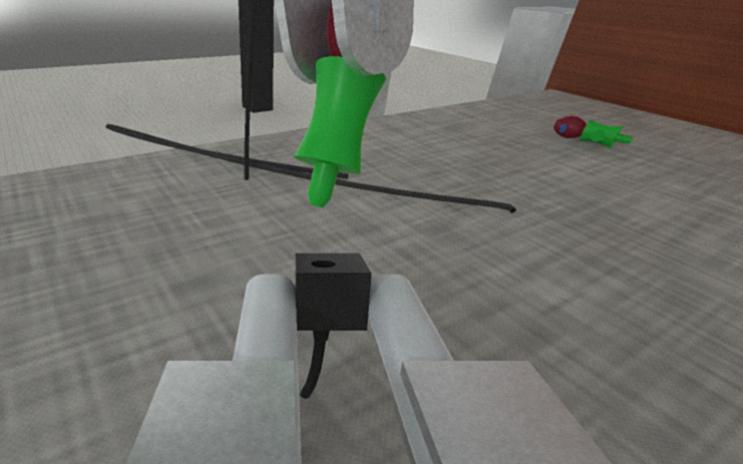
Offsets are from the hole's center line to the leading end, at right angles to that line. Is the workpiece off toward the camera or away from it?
away
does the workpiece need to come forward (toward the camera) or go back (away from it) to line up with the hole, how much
forward, 5.0 mm
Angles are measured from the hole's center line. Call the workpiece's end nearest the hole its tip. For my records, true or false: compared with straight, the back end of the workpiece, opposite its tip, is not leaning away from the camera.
False
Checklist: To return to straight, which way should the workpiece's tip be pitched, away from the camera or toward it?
The tip should be pitched 10° away from the camera.
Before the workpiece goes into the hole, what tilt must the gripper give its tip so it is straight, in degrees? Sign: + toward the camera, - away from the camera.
-10°
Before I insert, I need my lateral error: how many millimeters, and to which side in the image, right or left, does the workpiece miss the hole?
2.2 mm, left
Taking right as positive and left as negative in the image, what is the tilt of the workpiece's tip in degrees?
-13°
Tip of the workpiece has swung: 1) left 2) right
1
